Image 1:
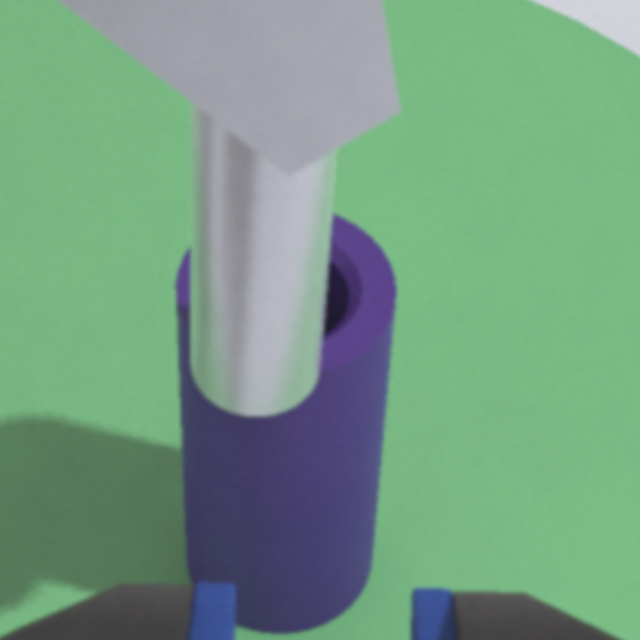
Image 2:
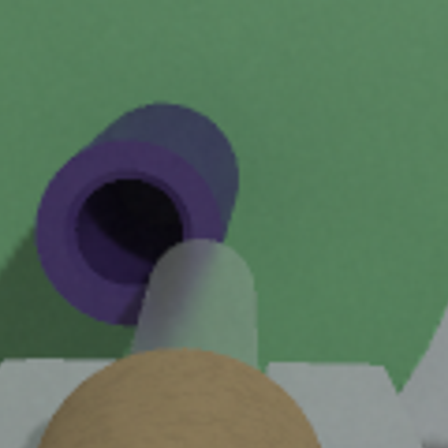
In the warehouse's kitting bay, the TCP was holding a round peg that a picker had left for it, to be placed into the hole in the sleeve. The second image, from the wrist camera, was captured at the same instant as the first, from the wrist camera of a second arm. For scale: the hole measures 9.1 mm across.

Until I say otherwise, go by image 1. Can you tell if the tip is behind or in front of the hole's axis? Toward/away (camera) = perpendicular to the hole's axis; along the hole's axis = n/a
In front
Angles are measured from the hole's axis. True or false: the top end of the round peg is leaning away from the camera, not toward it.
False
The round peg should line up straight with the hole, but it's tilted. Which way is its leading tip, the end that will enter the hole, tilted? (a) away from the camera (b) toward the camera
a
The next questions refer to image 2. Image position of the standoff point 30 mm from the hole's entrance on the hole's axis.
(79, 309)
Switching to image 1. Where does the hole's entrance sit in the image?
(286, 287)
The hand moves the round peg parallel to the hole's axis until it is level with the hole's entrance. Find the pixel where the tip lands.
(255, 370)
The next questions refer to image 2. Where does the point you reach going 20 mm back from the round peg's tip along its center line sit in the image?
(195, 345)
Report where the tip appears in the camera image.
(201, 290)
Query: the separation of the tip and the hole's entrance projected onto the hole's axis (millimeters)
0.3
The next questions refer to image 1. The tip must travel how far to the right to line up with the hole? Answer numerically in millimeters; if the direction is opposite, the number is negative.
2.0
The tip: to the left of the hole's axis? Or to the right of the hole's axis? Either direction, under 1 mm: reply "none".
Left
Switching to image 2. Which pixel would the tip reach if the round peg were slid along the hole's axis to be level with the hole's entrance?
(202, 289)
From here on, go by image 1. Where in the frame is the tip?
(255, 367)
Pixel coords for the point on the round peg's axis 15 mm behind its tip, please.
(260, 227)
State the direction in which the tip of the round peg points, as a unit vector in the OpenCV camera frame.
[-0.06, 0.55, 0.83]
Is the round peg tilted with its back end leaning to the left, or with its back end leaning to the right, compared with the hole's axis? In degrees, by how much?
1 degree right
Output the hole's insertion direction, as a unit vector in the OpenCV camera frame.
[-0.04, 0.58, 0.81]
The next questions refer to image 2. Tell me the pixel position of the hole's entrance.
(128, 233)
